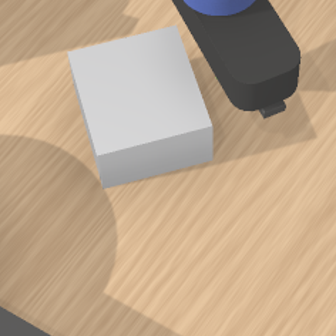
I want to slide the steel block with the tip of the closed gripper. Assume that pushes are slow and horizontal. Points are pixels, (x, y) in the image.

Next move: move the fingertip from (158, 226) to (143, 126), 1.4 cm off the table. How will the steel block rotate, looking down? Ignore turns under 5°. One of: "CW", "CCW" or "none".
none

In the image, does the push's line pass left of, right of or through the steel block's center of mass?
Through it

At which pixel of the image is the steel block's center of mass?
(140, 106)
